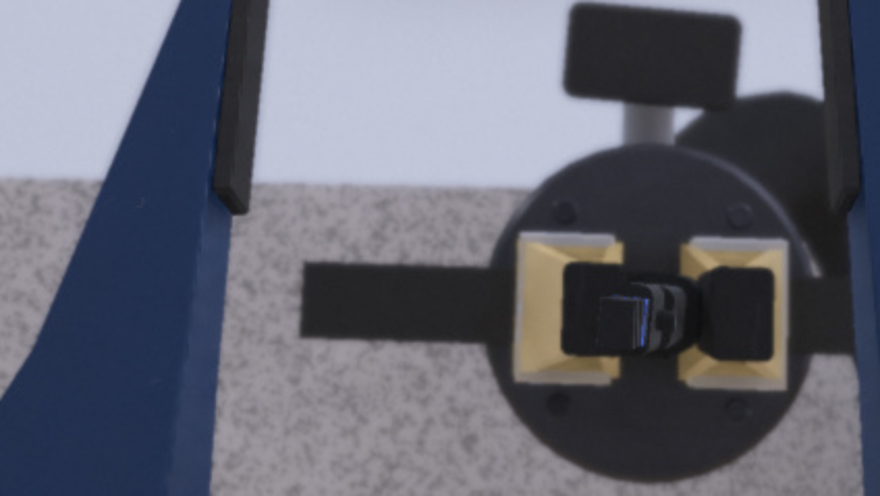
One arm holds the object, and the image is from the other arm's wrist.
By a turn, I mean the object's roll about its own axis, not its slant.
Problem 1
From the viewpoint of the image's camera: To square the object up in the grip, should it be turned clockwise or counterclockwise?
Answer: counterclockwise

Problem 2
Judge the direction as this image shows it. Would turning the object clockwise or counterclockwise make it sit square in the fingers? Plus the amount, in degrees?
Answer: 4.1° counterclockwise
